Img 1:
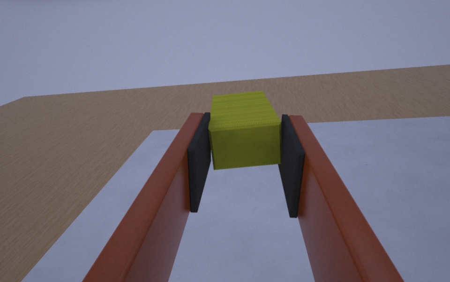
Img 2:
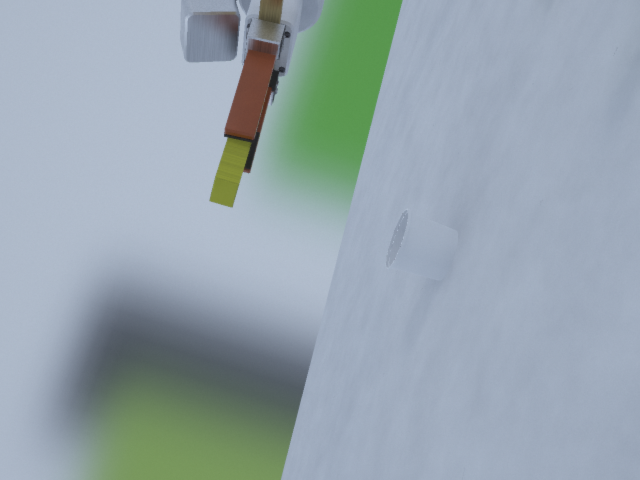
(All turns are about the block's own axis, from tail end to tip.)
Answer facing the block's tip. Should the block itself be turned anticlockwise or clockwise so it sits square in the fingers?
anticlockwise
